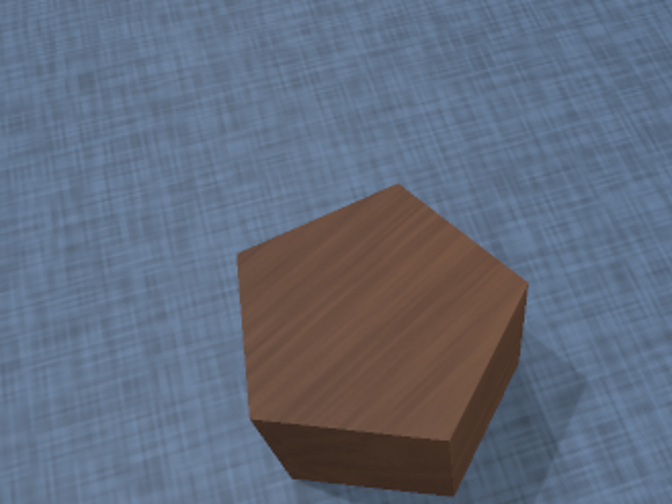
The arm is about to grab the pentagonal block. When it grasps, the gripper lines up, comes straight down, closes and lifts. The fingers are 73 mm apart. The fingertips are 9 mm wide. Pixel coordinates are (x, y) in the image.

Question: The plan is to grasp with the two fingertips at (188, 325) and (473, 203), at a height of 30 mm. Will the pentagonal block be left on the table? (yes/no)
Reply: no
